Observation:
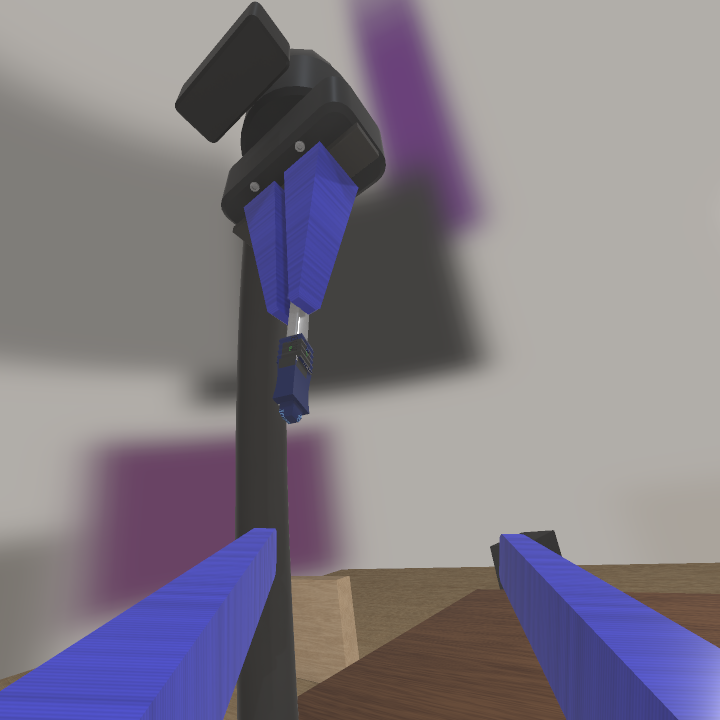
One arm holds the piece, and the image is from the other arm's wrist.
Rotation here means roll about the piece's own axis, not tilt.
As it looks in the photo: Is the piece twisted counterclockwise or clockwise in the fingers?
Clockwise
